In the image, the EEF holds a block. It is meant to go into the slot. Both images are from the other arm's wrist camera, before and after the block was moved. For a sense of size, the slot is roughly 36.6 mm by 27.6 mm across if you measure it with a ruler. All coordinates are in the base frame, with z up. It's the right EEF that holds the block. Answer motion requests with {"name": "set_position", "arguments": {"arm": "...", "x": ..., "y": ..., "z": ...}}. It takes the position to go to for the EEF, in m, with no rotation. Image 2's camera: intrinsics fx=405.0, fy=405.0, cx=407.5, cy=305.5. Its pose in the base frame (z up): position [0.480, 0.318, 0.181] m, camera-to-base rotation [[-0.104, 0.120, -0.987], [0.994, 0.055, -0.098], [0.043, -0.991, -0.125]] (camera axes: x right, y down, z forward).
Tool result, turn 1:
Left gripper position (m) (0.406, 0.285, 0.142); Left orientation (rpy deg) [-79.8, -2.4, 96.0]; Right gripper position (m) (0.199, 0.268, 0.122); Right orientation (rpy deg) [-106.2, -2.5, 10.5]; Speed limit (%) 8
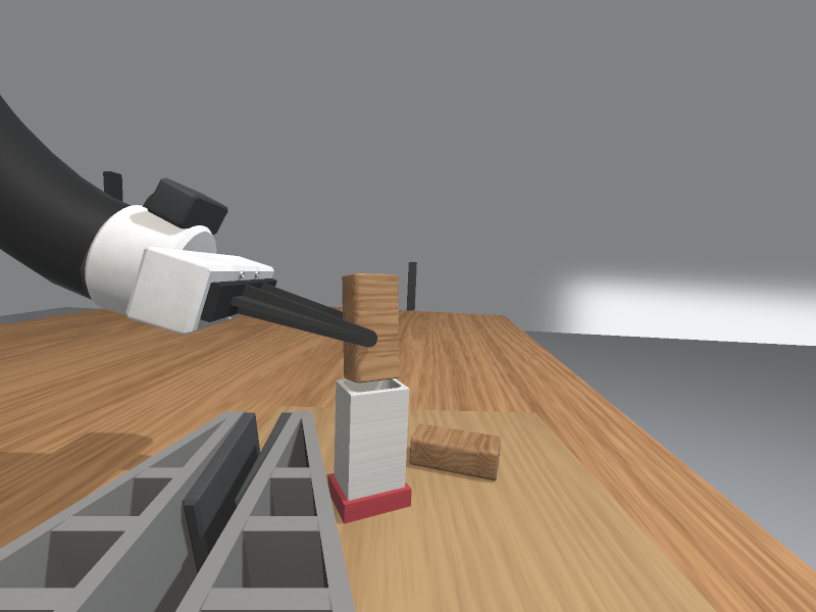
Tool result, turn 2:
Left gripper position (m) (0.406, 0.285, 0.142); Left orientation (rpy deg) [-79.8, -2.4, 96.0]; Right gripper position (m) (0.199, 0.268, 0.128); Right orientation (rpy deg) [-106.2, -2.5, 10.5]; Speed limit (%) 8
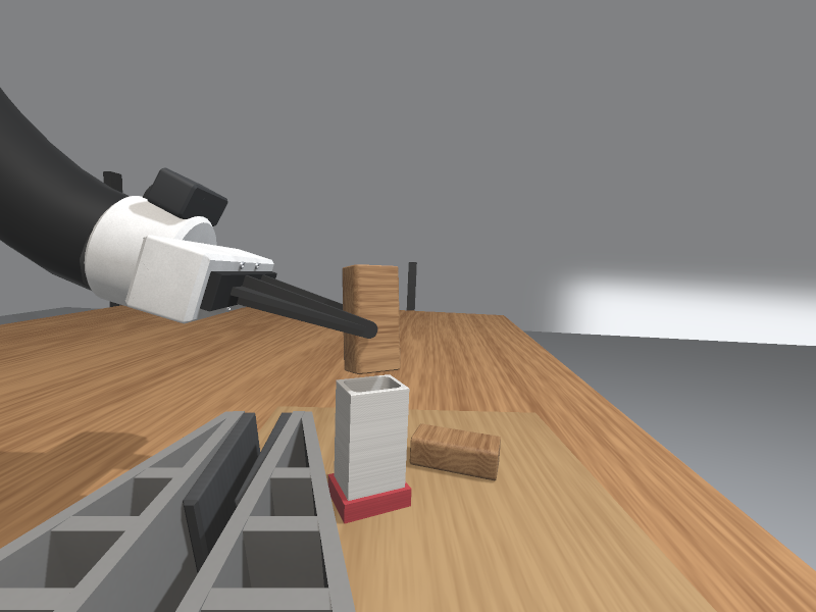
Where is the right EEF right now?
(0.199, 0.268, 0.128)
